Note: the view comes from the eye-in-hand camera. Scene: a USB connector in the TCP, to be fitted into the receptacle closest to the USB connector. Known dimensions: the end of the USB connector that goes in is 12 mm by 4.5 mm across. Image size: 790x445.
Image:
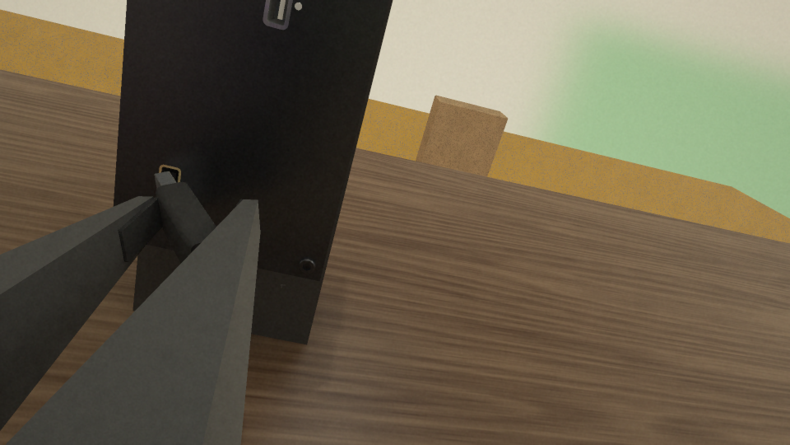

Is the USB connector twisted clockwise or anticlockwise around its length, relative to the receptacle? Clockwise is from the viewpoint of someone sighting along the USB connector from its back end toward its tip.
anticlockwise
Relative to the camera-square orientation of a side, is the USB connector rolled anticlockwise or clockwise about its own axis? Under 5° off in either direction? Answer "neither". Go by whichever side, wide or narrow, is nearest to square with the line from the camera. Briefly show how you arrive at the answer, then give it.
Across its tip, its midline runs from (157, 190) to (172, 188)
Square to the camera, that would run from (157, 192) to (171, 186)
So it's rolled about 18° clockwise
Final answer: clockwise
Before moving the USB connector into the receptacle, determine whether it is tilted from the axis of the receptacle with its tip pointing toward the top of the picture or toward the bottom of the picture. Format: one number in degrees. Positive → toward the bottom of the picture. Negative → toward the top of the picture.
-7
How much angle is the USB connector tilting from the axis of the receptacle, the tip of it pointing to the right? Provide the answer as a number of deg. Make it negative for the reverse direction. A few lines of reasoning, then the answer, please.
Tip at (164, 189)
30 mm back along its center line: (191, 235)
If it were straight, that would be at (124, 230)
The difference has a component of 58.6 px to the right
At about 3.77 px/mm, that's 58.6 / 3.77 = 15.5 mm
Its back end leans asin(15.5 / 30) = 31° that way, so its tip points to the left
Final answer: -31
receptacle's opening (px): (168, 186)
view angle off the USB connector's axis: 28°
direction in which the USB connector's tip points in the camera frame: [-0.55, -0.46, 0.70]
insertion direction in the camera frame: [-0.03, -0.41, 0.91]
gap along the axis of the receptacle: 2.8 mm
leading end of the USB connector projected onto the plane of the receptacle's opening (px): (167, 186)
